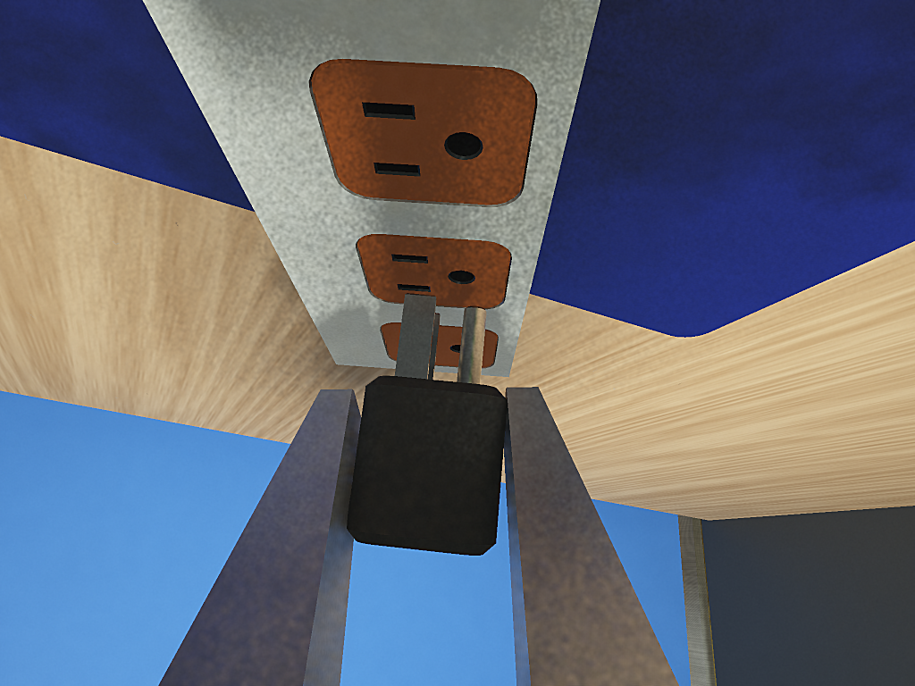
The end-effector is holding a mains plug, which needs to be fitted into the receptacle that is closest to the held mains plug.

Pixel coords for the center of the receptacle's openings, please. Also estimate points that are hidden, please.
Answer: (435, 275)

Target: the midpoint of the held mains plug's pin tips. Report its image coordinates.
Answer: (447, 306)

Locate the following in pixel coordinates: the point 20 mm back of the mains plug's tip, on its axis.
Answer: (437, 400)

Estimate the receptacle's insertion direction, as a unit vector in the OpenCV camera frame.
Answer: [0.08, -0.91, 0.41]

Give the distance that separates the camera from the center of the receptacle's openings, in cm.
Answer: 12.7 cm

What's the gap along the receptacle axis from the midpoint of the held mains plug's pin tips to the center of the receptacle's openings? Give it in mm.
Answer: 8.3 mm

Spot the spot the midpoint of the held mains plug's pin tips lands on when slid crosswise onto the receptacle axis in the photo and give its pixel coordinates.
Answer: (431, 309)

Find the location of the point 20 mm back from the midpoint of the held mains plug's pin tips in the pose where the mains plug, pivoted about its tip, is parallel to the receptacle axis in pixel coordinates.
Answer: (439, 396)

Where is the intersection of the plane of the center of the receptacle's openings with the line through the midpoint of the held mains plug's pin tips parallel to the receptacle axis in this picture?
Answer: (451, 272)

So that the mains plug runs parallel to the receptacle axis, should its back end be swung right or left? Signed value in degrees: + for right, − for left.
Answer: +1

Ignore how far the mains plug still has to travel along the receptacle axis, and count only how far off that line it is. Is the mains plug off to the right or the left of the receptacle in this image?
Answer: The right

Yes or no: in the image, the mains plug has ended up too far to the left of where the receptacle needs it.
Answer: No

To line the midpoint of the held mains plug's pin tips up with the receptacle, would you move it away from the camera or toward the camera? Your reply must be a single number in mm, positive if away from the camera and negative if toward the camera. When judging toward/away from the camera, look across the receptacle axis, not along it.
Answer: +2.2

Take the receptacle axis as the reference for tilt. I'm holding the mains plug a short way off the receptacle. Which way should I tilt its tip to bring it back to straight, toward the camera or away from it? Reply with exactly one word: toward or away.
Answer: away
